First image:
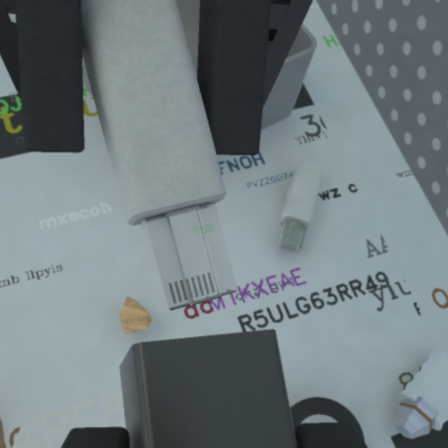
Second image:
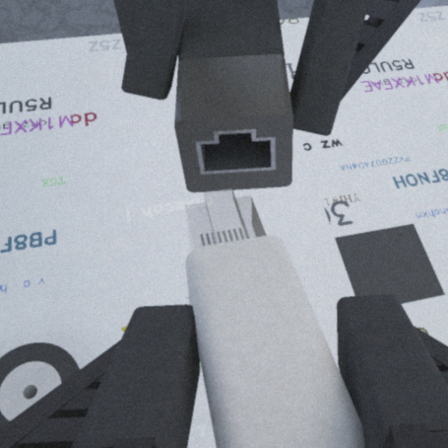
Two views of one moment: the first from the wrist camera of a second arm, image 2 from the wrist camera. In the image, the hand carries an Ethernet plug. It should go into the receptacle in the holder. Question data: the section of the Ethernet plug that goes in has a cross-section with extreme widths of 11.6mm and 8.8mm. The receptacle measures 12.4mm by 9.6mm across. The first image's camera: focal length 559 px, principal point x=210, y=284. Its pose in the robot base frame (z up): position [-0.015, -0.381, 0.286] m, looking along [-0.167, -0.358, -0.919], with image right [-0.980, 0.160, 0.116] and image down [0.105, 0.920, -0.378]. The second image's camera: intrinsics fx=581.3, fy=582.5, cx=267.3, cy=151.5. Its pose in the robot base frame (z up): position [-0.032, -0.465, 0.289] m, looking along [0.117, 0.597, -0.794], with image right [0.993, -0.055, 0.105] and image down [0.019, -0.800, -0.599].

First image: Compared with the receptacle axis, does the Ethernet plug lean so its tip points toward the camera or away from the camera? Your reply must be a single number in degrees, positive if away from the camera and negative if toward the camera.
18
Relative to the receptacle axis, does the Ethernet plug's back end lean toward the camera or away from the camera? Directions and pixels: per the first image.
toward
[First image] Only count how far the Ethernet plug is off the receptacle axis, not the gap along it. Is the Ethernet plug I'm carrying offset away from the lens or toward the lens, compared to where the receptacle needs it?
It's offset away from the lens.
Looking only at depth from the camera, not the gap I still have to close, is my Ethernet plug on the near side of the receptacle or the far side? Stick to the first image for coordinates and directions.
It's on the far side.
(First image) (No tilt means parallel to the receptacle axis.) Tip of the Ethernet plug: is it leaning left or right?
Right.
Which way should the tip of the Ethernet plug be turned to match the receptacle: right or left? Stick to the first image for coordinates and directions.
Left
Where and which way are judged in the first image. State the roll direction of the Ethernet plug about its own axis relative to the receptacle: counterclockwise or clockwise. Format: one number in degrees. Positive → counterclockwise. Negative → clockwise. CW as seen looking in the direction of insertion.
-4
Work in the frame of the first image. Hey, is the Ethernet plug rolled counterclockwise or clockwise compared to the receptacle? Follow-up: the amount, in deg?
4 deg clockwise
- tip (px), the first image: x=199, y=300
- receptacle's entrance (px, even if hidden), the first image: x=192, y=349
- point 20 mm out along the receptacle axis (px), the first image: x=175, y=226
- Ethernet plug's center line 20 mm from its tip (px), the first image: x=168, y=182
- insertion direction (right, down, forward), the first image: [0.15, 0.95, -0.27]
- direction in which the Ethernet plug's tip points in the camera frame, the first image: [0.25, 0.97, 0.05]
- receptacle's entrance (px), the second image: x=236, y=156
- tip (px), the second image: x=219, y=214
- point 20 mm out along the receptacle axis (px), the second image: x=240, y=250
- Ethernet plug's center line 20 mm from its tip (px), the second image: x=243, y=294
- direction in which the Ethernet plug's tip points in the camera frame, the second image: [-0.25, -0.50, 0.83]
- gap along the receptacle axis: 8.8 mm
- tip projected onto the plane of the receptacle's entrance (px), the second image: x=218, y=176
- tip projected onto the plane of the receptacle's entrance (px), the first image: x=207, y=353
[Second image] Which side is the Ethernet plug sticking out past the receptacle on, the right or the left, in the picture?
left
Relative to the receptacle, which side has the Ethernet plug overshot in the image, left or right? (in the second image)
Left
